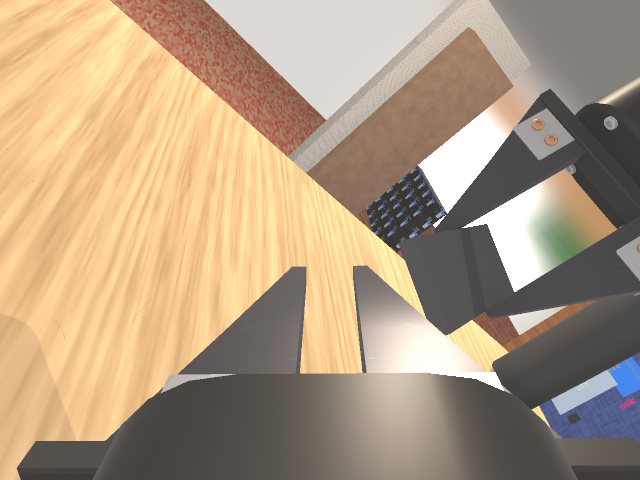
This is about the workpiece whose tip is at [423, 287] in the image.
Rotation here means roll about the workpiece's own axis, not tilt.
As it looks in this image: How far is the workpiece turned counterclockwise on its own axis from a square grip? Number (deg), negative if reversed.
-16

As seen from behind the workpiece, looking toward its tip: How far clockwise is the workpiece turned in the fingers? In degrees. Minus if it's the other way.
-16

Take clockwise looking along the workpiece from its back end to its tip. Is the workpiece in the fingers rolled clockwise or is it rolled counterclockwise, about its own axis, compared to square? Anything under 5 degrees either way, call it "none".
Counterclockwise
